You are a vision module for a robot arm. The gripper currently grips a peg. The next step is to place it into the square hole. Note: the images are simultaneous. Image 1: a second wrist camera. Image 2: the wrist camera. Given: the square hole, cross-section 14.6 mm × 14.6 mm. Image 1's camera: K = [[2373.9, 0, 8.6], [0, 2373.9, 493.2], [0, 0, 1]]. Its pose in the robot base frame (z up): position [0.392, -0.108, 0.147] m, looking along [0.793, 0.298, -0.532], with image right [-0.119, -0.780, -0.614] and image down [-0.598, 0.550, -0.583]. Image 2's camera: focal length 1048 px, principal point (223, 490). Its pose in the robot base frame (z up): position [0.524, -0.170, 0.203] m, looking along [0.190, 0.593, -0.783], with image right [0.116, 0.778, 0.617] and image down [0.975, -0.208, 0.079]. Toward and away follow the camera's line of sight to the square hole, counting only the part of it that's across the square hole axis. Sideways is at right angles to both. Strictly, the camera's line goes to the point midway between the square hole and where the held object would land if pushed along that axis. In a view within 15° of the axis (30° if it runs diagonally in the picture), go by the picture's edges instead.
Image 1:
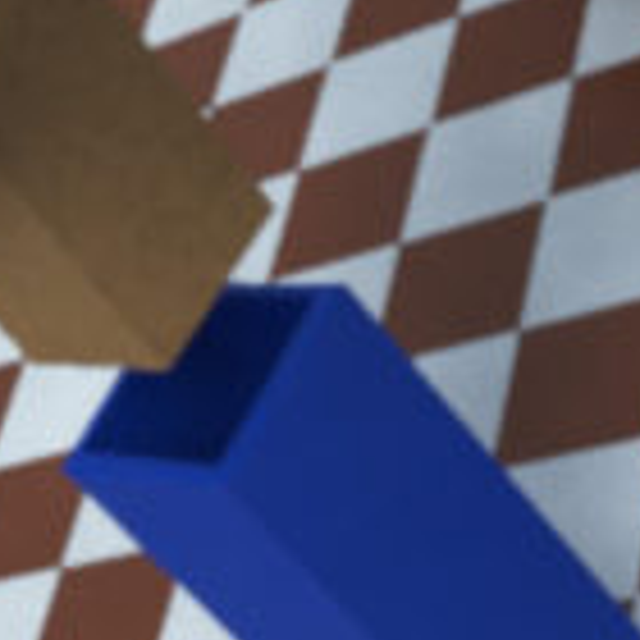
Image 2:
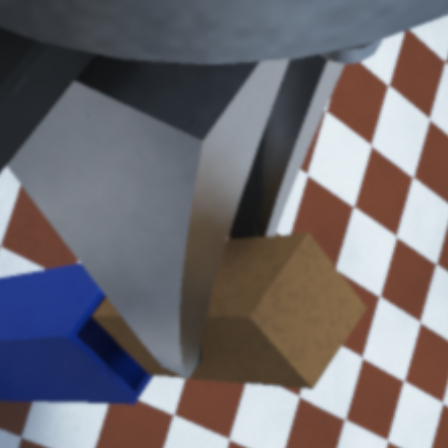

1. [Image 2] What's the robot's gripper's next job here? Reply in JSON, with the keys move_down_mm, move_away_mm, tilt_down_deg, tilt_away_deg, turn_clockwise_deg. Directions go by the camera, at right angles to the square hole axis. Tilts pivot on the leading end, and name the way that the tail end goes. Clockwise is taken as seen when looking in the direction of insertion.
{"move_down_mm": 2.7, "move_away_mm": 2.8, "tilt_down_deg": -3, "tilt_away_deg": 2, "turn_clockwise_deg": 0}
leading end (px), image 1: (152, 288)
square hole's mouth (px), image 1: (196, 375)
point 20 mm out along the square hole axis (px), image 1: (24, 192)
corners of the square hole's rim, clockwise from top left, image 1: (176, 294), (316, 295), (218, 464), (80, 452)
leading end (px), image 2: (147, 312)
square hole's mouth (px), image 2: (129, 330)
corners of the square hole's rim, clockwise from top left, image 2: (123, 268), (179, 326), (135, 392), (76, 335)
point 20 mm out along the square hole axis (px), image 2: (201, 325)
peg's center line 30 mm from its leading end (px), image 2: (266, 312)
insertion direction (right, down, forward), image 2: [-0.62, -0.08, 0.78]
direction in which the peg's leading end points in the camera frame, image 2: [-0.60, -0.13, 0.79]
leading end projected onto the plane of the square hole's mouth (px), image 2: (114, 315)
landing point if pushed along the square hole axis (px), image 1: (234, 376)
